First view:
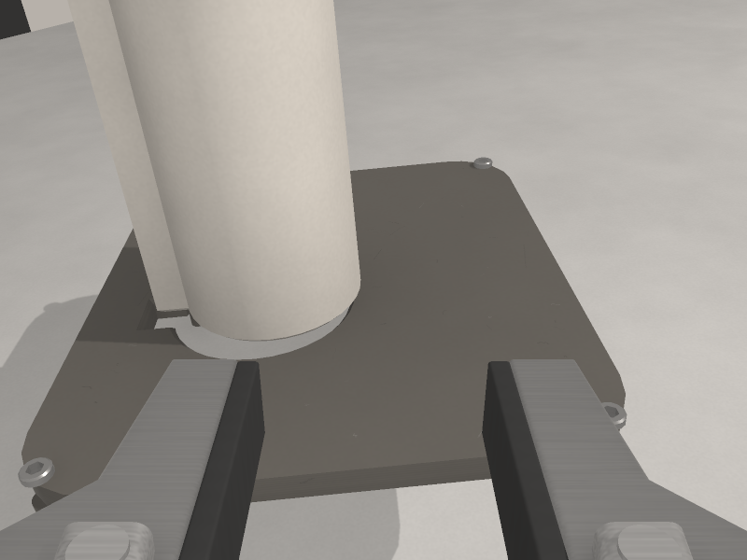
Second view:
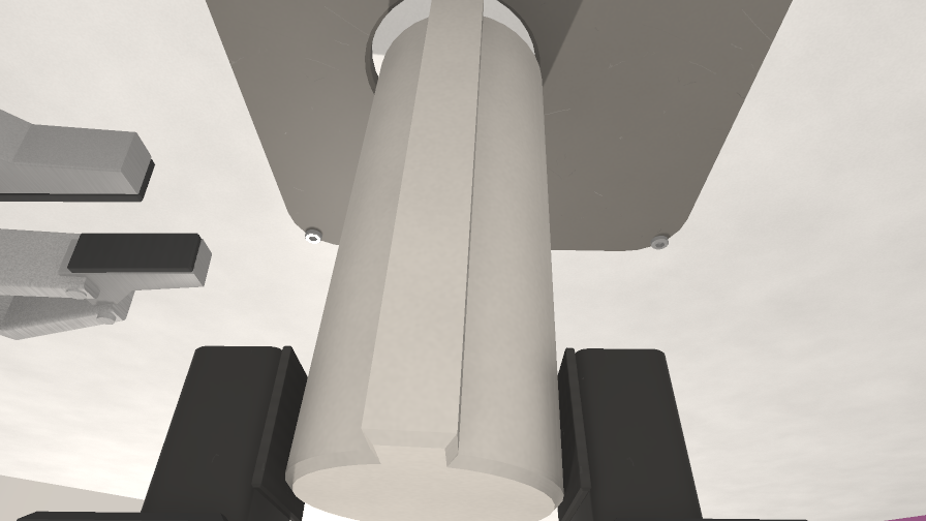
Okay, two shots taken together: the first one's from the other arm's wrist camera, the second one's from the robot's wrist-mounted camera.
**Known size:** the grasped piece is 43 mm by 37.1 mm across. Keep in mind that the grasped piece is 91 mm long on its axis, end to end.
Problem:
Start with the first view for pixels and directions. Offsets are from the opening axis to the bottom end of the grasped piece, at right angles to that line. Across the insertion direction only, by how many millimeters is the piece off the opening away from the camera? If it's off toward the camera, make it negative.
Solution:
+1 mm
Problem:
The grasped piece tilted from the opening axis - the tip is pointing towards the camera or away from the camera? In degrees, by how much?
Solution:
away, 1.4°
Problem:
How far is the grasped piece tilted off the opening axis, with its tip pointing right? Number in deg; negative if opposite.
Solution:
-0.1
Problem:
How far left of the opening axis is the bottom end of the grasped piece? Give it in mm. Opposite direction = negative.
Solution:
-3
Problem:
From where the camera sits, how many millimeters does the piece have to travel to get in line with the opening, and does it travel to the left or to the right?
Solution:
3 mm, to the left
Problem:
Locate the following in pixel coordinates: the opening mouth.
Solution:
[262, 302]
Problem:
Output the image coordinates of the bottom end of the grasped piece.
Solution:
[275, 292]
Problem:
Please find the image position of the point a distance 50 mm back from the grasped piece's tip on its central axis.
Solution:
[234, 59]
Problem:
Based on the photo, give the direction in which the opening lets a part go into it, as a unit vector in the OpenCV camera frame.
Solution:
[0.08, 0.85, 0.52]
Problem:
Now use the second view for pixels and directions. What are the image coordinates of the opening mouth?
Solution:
[452, 72]
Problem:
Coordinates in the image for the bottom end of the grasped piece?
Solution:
[460, 86]
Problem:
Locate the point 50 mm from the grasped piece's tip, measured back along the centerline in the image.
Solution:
[445, 259]
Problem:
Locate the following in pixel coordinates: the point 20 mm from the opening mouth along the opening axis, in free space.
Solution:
[448, 130]
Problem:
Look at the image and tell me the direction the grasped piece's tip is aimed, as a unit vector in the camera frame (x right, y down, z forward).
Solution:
[0.05, -0.80, 0.59]
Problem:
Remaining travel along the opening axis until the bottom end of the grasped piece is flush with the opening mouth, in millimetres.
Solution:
1 mm
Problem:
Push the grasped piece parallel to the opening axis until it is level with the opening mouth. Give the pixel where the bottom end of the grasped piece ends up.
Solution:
[461, 83]
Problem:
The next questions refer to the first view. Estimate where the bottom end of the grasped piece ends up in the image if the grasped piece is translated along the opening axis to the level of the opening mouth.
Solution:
[276, 296]
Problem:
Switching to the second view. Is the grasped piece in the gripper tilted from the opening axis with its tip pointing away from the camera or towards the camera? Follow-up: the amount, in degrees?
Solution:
towards, 0.4°
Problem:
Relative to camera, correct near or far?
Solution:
Near
